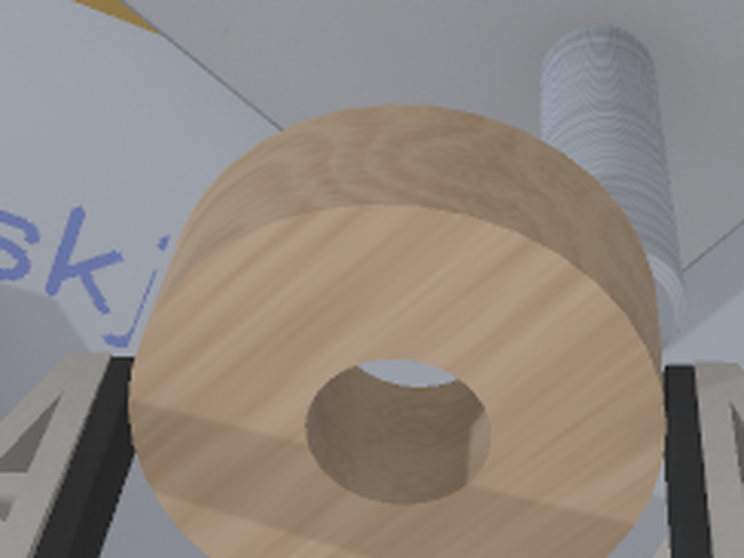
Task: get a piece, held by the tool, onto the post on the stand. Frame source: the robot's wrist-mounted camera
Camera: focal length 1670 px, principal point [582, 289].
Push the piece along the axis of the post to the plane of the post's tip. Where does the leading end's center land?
[418, 285]
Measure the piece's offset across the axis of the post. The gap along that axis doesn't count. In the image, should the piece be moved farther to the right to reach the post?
Yes
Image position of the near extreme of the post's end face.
[617, 266]
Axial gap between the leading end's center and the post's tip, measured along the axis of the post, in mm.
5.3 mm
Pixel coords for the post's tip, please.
[614, 315]
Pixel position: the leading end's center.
[414, 319]
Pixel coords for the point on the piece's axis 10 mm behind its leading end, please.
[404, 391]
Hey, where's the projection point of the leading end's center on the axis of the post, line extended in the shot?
[617, 350]
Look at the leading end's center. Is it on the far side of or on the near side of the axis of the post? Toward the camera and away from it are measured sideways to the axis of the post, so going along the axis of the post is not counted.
Near side
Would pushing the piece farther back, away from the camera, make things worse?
No
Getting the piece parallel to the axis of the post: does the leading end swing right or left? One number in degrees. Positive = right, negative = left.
-1.1
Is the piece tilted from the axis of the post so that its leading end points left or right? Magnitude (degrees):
Right, 1.1°
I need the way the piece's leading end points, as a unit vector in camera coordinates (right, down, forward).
[0.00, -0.56, 0.83]
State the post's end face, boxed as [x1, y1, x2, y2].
[556, 266, 673, 363]
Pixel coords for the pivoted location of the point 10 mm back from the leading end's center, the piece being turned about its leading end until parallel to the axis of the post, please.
[407, 389]
